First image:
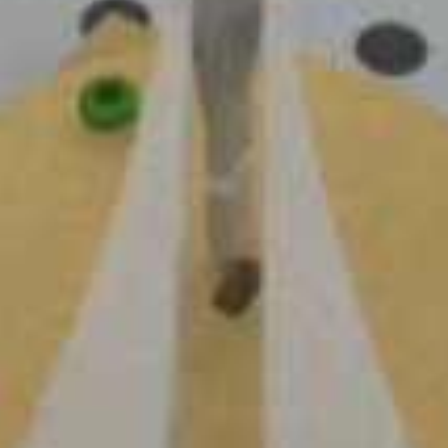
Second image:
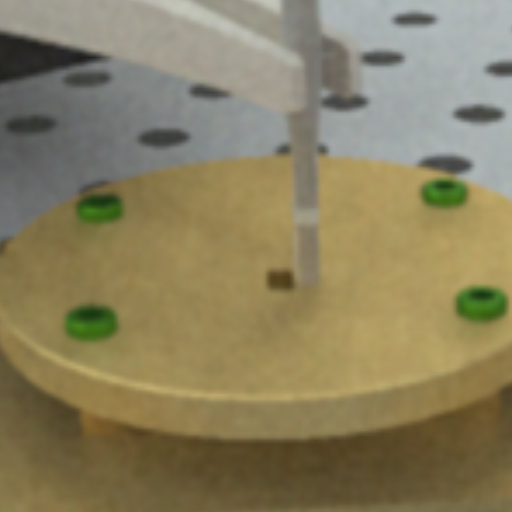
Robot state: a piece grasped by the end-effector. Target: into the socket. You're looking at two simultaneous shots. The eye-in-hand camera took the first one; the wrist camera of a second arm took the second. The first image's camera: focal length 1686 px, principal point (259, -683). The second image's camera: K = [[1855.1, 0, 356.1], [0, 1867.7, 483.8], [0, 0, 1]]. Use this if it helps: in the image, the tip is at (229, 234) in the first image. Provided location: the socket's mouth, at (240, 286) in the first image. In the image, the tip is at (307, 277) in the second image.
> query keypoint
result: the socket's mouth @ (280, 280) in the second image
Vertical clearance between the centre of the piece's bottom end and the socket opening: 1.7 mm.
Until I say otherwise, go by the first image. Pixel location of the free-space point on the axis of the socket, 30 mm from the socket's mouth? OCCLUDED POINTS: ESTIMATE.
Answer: (239, 44)

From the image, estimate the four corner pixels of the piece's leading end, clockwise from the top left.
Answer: (232, 208), (256, 219), (226, 262), (202, 250)

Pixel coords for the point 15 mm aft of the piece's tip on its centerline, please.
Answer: (228, 118)

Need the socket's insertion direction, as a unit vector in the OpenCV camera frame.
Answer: [0.00, 0.94, 0.34]

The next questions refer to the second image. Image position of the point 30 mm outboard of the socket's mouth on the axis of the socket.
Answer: (272, 50)

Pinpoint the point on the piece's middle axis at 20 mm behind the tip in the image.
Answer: (303, 124)

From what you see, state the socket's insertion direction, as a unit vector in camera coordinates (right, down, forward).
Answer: [0.01, 0.86, 0.52]

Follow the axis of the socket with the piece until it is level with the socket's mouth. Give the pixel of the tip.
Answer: (307, 289)

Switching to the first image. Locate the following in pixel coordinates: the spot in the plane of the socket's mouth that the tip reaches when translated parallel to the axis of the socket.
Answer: (229, 247)

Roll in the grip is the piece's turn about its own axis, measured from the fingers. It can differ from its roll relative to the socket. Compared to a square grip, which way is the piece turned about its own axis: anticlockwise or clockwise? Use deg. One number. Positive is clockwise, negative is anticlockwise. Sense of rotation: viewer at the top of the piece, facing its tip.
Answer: +30

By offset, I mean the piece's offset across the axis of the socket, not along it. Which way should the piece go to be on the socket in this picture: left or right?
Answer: right

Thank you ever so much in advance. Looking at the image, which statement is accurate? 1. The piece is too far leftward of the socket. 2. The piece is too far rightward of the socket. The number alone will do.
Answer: 1

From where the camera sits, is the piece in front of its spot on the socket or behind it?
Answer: behind

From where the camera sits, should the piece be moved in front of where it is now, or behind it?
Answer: in front
